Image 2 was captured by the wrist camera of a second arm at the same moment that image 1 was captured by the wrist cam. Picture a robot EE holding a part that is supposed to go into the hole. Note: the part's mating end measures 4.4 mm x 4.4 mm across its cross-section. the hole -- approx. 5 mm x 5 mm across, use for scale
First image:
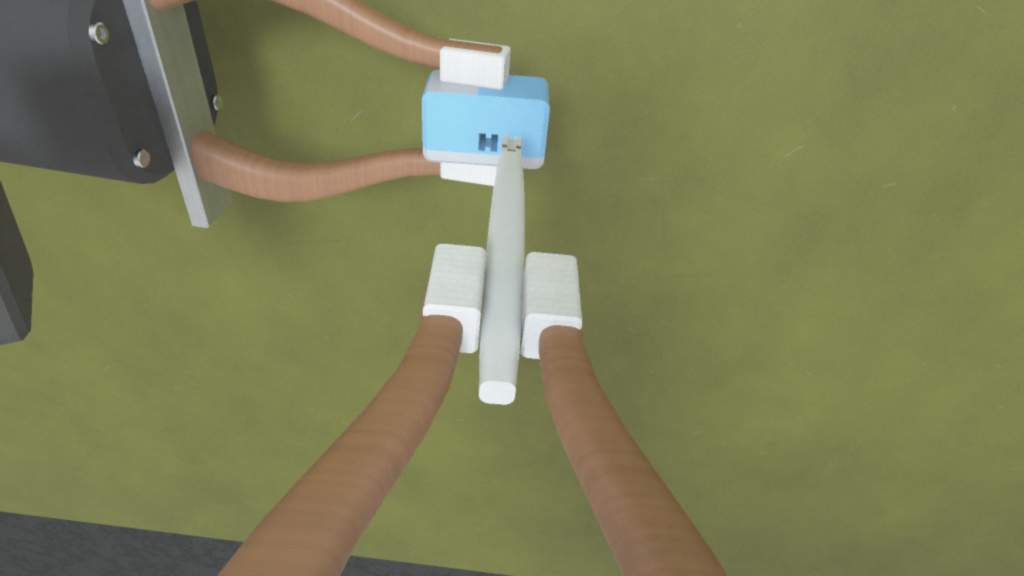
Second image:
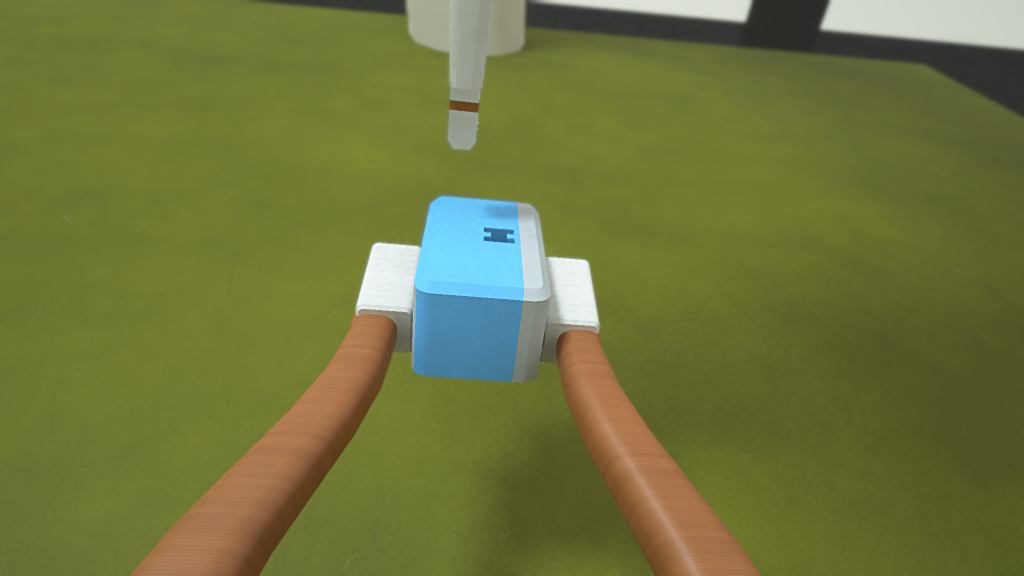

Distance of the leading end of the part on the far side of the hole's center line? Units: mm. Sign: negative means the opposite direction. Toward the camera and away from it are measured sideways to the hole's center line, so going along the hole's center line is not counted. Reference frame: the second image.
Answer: 5.8
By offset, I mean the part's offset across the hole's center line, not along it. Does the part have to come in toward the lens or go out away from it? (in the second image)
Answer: in
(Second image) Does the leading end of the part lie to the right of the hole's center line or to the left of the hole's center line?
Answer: Left
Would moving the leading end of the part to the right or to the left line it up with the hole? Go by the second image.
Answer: Right
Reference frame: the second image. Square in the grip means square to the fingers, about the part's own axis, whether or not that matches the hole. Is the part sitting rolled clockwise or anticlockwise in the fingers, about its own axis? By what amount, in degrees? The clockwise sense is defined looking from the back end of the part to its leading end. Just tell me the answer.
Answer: 0 degrees
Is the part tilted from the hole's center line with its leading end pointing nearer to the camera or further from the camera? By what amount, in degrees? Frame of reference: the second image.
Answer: 0 degrees
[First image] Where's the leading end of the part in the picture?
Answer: x=511, y=141
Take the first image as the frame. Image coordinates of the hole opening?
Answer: x=488, y=142
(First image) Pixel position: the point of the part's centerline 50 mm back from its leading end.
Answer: x=504, y=270
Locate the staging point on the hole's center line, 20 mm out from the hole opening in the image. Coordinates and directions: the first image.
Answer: x=483, y=182
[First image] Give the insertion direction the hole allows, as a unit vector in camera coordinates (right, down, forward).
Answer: [0.03, -0.64, 0.77]
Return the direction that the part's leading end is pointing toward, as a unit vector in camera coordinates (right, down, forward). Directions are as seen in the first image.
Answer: [0.03, -0.64, 0.77]
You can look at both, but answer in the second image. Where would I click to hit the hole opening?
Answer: x=499, y=235
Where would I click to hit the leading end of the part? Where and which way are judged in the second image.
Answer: x=461, y=146
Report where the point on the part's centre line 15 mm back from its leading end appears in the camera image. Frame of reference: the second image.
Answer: x=468, y=48
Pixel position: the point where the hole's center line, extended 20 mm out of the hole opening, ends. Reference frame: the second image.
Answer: x=512, y=112
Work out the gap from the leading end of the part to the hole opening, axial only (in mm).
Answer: 12.1 mm
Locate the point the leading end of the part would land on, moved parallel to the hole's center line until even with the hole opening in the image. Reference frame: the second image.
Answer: x=457, y=215
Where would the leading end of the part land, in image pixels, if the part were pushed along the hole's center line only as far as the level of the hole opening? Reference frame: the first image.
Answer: x=512, y=119
